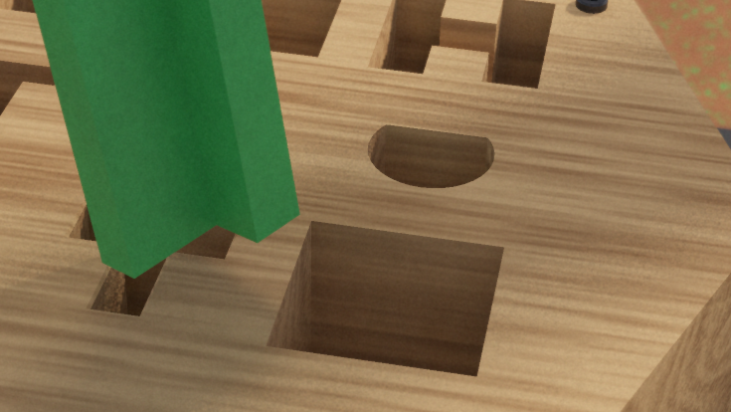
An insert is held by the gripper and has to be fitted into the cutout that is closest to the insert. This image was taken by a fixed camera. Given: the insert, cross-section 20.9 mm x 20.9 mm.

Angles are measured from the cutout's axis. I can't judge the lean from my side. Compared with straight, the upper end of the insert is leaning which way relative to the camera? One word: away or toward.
away
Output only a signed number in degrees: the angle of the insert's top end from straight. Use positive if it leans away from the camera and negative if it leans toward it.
5
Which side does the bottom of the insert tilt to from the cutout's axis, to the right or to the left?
right
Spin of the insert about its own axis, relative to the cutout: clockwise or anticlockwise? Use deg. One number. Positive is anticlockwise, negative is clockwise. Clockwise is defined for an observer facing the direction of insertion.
-32
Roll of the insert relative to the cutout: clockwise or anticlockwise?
clockwise
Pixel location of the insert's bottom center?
[182, 229]
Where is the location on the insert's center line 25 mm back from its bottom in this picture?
[141, 50]
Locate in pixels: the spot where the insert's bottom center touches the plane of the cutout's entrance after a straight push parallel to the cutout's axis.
[185, 288]
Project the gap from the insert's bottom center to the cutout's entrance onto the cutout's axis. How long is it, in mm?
9 mm
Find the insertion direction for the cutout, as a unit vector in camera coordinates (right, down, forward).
[-0.04, 0.78, 0.63]
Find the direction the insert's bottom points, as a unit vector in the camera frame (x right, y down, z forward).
[0.11, 0.81, 0.57]
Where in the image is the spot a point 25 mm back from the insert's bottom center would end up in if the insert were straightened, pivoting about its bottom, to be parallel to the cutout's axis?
[172, 56]
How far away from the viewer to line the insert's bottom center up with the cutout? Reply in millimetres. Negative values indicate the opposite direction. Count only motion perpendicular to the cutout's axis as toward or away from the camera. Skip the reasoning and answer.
+7
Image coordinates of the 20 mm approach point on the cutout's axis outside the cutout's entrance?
[129, 131]
